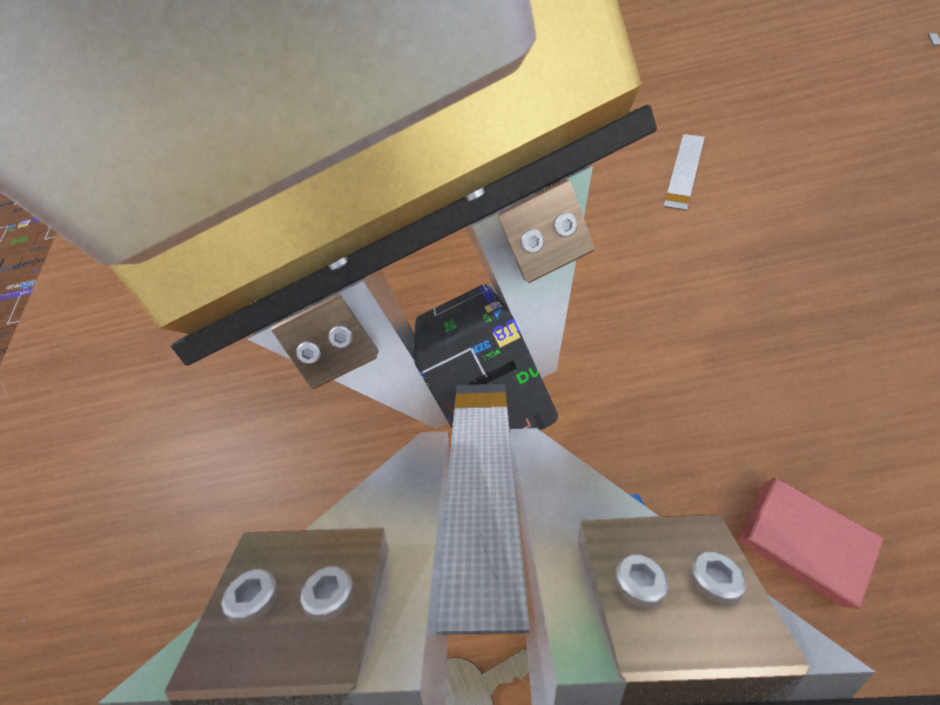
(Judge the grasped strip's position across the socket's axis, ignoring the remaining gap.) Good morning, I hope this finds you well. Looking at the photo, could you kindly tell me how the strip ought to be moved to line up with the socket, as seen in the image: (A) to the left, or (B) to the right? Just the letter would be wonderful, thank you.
B
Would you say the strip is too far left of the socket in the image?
Yes
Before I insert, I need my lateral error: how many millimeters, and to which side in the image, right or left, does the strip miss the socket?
3.3 mm, left
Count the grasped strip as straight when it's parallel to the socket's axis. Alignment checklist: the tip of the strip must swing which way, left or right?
left
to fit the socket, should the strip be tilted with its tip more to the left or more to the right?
left
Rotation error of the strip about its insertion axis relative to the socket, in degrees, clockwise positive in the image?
+23.1
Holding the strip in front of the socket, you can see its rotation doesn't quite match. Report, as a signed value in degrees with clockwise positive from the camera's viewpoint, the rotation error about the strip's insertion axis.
+23.1 degrees
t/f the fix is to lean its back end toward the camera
true
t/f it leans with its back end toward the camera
false
